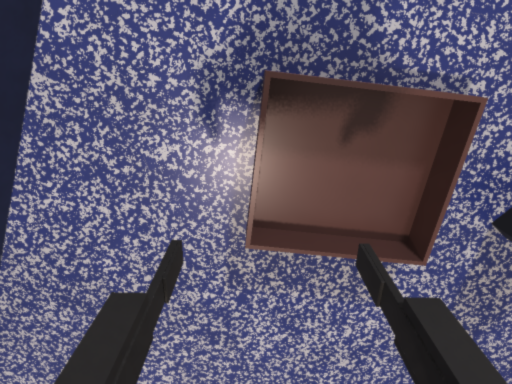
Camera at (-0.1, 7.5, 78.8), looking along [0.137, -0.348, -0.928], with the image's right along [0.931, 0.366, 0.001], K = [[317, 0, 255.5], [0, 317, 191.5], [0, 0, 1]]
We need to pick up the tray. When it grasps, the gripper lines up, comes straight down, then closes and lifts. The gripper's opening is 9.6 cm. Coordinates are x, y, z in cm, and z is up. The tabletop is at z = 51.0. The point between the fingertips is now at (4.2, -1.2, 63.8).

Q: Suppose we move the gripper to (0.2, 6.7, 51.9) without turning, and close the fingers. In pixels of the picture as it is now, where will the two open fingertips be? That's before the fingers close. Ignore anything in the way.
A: (194, 73) and (315, 76)

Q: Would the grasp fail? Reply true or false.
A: true

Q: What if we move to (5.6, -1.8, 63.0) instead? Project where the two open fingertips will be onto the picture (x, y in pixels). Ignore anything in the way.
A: (206, 259) and (369, 262)

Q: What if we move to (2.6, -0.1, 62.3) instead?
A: (166, 212) and (332, 216)

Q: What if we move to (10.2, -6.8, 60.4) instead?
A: (249, 312) and (379, 314)

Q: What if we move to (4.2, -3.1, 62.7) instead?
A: (178, 265) and (336, 268)

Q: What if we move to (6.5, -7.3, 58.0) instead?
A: (204, 282) and (324, 284)

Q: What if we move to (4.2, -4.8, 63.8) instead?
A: (165, 300) and (327, 302)

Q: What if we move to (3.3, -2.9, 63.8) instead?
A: (158, 270) and (327, 273)

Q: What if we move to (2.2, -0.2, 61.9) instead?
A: (160, 208) and (324, 211)
